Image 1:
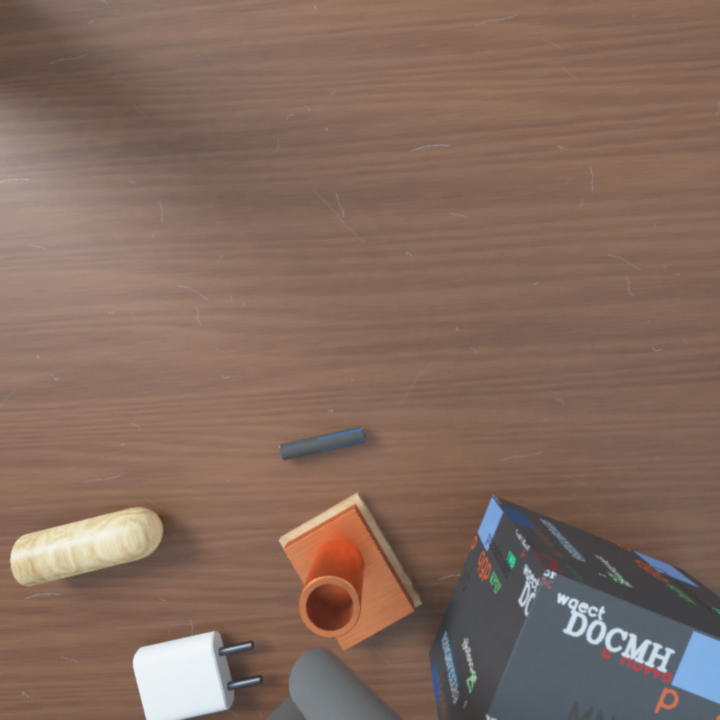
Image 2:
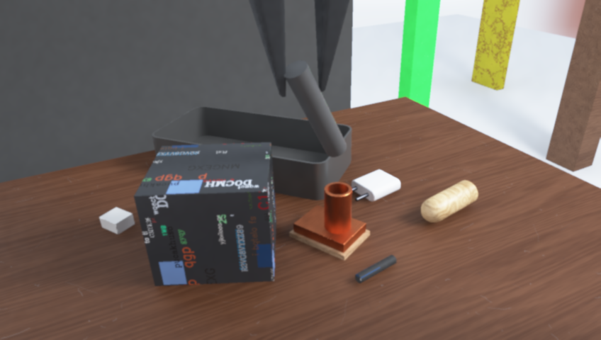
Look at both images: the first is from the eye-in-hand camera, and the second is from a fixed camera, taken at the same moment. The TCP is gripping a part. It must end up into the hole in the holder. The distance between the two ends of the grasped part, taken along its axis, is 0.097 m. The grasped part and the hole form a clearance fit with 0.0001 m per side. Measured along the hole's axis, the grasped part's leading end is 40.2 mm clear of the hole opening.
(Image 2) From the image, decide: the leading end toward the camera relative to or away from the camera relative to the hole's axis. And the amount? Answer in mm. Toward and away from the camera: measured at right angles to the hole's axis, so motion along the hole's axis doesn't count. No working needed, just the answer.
away, 5.4 mm

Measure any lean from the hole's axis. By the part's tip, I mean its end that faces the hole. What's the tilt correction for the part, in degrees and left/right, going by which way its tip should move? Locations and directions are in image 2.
20° left

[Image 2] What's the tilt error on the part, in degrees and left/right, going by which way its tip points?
20° right

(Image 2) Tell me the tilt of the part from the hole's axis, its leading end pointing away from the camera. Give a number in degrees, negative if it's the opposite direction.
+21

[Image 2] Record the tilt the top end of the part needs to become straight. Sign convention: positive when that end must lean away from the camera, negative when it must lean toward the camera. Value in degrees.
21°

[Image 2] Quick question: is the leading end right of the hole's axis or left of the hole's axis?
left

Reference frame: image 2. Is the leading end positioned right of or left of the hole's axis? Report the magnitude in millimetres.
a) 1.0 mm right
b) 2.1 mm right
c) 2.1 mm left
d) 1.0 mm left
c

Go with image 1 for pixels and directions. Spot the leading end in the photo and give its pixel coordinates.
x=316, y=678

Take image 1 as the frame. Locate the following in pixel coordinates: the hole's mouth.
x=329, y=607

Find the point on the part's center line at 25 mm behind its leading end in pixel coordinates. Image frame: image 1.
x=343, y=710

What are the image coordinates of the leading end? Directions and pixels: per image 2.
x=336, y=148

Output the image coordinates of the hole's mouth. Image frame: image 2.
x=338, y=188

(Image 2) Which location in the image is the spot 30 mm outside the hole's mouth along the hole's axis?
x=338, y=161

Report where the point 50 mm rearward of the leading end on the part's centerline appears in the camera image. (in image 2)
x=316, y=111

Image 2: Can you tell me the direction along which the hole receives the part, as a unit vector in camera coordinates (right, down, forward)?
[0.02, 0.88, 0.47]

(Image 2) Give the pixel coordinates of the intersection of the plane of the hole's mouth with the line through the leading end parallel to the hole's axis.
x=335, y=185

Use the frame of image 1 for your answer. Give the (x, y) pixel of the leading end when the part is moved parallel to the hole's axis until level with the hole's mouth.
x=328, y=620
